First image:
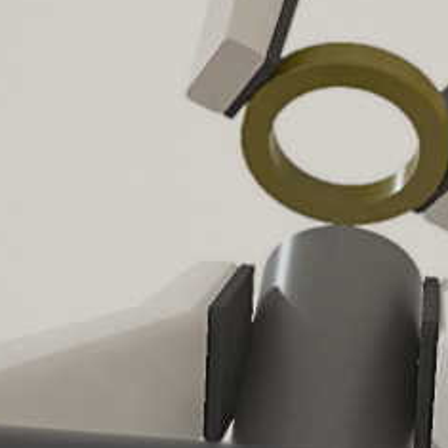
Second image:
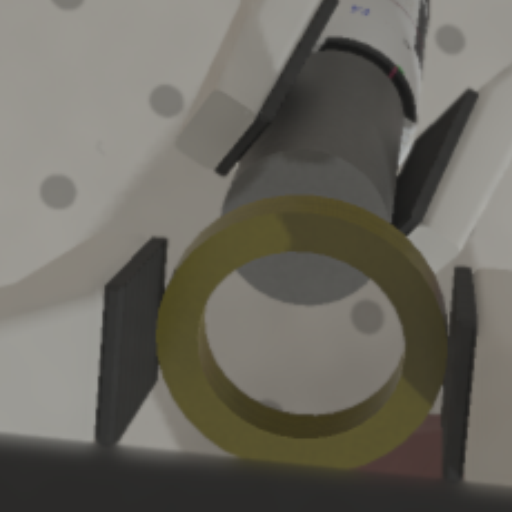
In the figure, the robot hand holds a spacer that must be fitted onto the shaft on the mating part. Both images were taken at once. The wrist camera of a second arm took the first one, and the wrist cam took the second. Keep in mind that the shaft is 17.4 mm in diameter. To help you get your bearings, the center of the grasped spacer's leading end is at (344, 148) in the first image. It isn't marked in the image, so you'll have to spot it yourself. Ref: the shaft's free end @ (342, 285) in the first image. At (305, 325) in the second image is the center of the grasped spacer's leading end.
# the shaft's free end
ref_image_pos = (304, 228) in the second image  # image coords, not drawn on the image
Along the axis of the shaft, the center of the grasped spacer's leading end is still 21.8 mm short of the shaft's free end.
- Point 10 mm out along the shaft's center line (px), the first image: (350, 224)
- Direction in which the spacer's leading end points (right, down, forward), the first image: [-0.10, 0.63, -0.77]
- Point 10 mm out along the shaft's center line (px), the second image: (293, 270)
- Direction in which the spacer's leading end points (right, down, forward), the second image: [0.09, -0.33, 0.94]
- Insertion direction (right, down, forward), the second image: [0.09, -0.33, 0.94]
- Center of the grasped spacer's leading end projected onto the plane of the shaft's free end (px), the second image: (327, 226)
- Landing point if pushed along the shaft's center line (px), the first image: (326, 273)
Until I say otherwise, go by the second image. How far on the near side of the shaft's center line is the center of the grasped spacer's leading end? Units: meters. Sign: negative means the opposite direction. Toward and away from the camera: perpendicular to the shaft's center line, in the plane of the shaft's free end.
0.0008
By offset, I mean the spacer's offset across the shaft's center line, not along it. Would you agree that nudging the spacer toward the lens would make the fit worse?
Yes
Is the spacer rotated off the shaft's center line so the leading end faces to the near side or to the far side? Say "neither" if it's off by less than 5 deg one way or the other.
neither
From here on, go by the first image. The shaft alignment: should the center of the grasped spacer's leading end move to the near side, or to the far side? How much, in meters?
Far side, 0.0014 m
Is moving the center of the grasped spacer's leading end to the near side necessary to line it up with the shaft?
No
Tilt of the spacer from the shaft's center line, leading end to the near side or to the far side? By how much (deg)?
Far side, 0.4 deg
